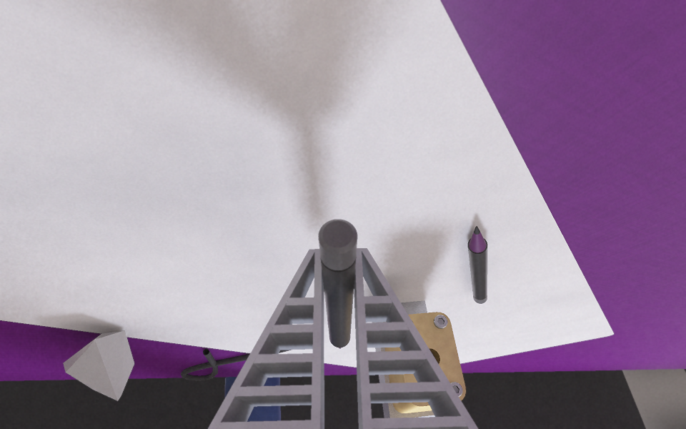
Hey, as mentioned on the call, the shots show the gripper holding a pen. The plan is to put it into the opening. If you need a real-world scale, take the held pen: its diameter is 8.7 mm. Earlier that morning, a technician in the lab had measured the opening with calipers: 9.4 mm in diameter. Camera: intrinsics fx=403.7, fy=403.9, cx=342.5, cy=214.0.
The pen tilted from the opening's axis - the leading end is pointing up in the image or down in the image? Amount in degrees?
down, 1°
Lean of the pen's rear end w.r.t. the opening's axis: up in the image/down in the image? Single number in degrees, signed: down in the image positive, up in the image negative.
-1
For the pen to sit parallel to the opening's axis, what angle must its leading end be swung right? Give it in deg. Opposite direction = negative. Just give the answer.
-1
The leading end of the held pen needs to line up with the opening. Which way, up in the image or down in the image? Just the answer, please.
down
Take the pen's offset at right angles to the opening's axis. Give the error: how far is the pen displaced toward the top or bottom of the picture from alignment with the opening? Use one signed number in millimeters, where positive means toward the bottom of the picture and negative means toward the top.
-1.2 mm
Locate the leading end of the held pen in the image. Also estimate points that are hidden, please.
(340, 347)
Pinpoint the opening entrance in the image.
(430, 358)
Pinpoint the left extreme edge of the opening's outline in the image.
(421, 358)
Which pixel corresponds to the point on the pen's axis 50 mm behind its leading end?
(339, 315)
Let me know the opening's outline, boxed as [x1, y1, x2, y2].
[421, 348, 440, 368]
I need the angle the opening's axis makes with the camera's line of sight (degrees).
16°
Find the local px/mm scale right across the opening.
2.0
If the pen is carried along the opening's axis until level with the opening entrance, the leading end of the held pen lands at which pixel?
(339, 355)
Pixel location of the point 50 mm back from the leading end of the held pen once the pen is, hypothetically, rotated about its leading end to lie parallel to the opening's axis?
(340, 318)
